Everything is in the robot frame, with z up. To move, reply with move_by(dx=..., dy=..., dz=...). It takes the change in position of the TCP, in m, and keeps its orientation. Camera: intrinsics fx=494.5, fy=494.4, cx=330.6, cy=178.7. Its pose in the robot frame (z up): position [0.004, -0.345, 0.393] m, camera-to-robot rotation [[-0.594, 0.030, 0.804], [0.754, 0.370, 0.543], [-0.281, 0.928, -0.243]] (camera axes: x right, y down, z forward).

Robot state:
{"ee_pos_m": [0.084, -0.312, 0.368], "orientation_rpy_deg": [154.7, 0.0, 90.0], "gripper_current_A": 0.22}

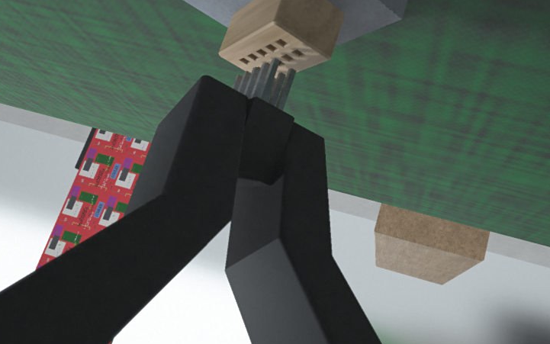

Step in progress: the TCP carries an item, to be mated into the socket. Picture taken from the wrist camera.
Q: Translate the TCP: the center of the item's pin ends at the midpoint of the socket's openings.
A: move_by(dx=0.000, dy=0.000, dz=-0.003)
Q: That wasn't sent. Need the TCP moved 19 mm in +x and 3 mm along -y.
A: move_by(dx=0.019, dy=-0.003, dz=0.000)
